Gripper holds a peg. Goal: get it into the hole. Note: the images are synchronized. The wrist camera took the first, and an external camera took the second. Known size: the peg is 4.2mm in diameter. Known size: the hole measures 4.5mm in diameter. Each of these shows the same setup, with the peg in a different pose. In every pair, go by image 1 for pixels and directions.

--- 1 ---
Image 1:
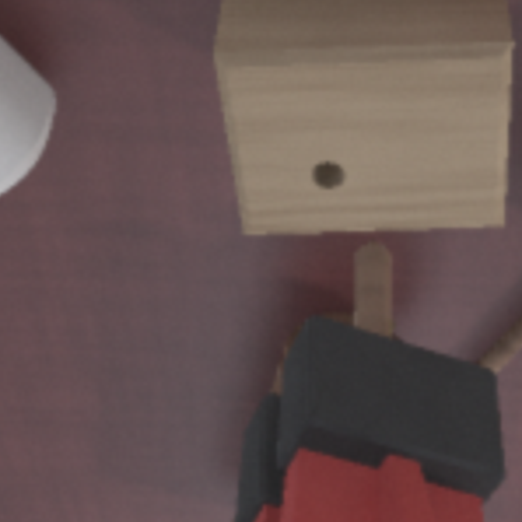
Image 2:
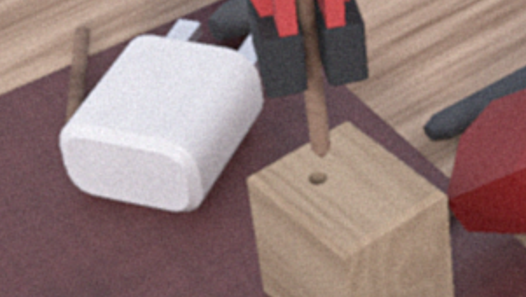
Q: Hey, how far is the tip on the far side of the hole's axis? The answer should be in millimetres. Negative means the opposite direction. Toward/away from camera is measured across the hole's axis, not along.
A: 1.5

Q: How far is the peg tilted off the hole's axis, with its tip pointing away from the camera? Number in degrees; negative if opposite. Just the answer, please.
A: 0
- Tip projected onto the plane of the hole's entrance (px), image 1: [373, 185]
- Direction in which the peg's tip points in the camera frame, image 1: [0.00, -0.73, 0.68]

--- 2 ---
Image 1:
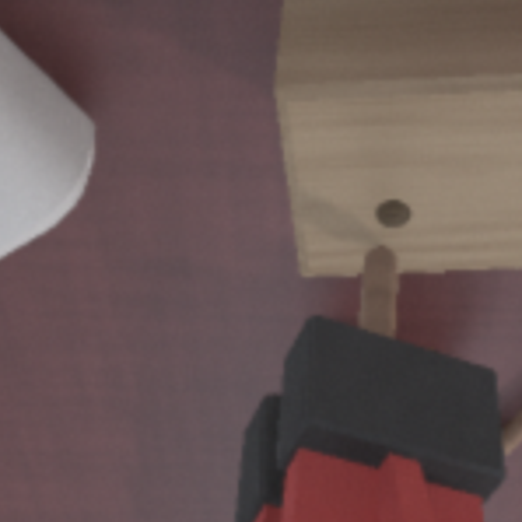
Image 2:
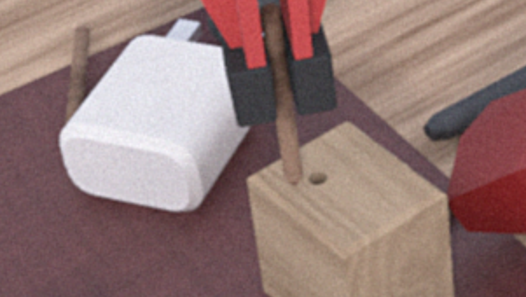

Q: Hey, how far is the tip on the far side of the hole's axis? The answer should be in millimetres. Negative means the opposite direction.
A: 5.2

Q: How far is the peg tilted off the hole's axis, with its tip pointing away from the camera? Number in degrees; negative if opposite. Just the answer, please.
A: 1
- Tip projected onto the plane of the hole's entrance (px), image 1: [381, 246]
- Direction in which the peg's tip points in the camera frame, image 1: [0.04, -0.72, 0.70]

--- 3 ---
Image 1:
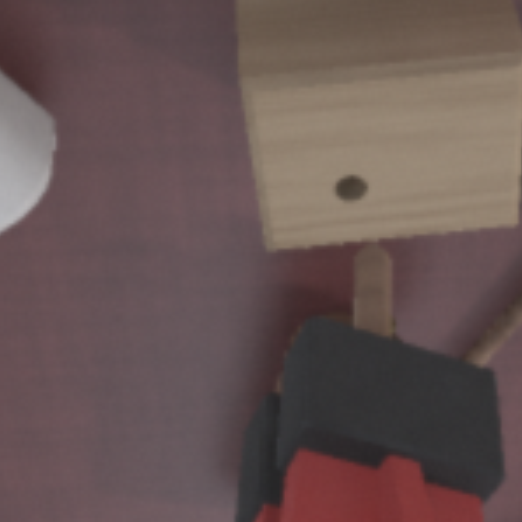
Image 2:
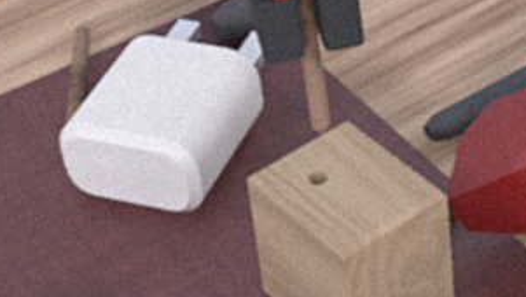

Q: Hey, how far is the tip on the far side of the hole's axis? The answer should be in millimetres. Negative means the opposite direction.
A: -1.5

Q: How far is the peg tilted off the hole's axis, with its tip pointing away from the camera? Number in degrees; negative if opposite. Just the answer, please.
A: 3
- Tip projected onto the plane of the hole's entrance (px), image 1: [362, 178]
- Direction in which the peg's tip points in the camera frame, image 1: [0.00, -0.72, 0.69]

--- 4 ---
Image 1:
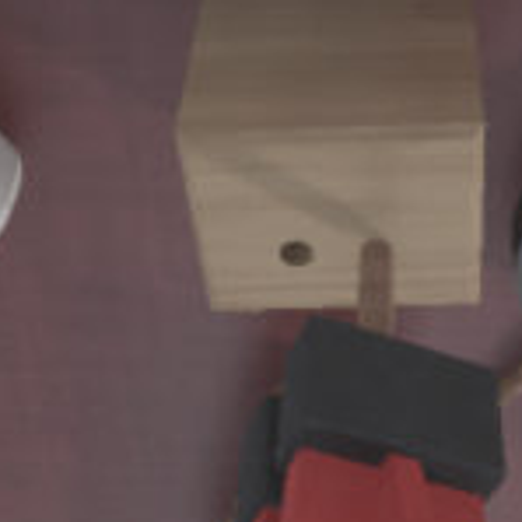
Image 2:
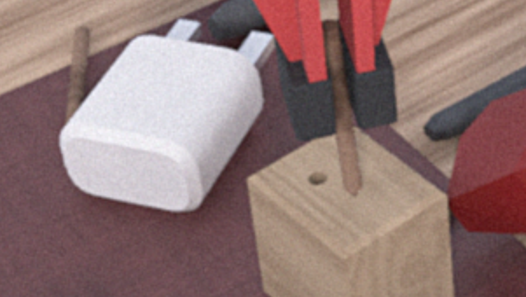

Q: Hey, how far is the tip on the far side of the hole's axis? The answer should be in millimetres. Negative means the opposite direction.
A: -3.5

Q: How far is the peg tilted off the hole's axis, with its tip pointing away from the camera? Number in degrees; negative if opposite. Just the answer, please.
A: -2
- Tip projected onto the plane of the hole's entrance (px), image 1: [377, 236]
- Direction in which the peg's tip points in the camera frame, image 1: [0.02, -0.75, 0.66]

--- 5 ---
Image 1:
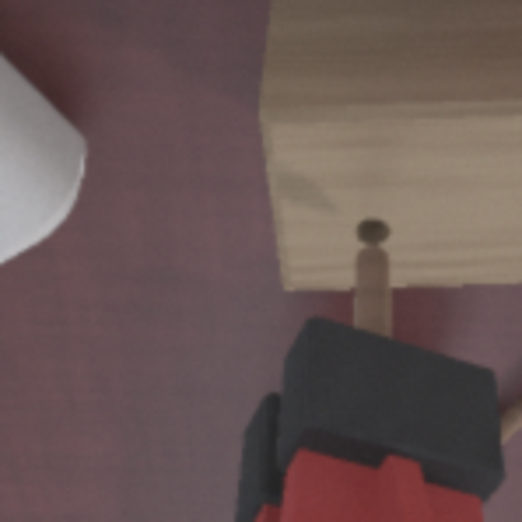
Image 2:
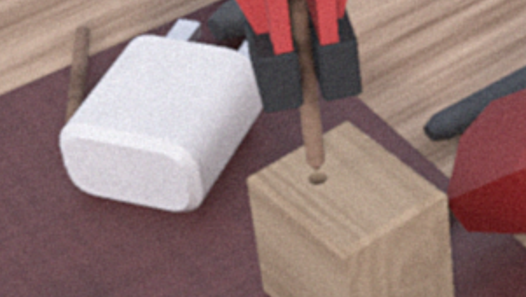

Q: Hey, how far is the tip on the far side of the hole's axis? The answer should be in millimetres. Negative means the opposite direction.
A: -0.1

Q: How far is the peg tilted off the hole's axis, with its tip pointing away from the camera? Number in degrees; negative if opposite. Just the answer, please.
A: 0
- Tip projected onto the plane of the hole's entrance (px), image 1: [372, 231]
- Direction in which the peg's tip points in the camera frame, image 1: [0.00, -0.72, 0.69]

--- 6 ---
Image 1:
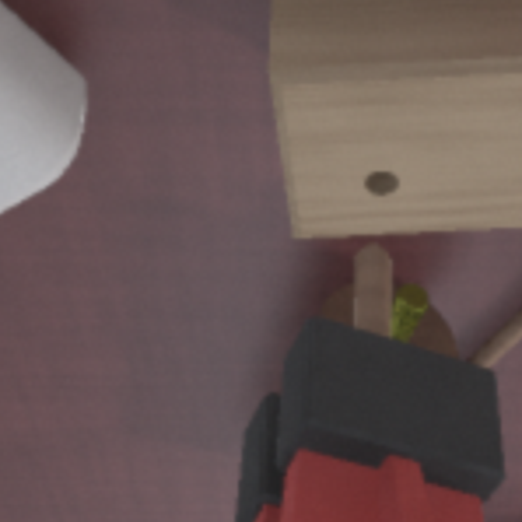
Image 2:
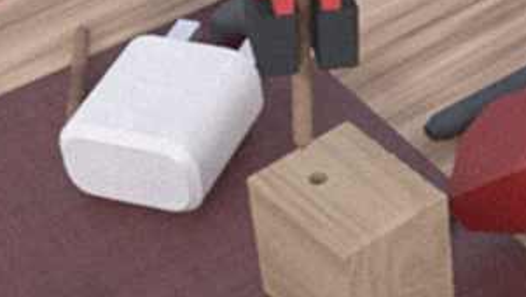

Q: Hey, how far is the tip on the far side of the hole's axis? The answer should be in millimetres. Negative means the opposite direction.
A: 2.0

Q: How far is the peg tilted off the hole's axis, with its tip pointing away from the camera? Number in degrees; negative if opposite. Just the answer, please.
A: 7
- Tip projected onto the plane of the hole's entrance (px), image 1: [370, 194]
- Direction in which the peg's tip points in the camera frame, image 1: [0.00, -0.72, 0.69]
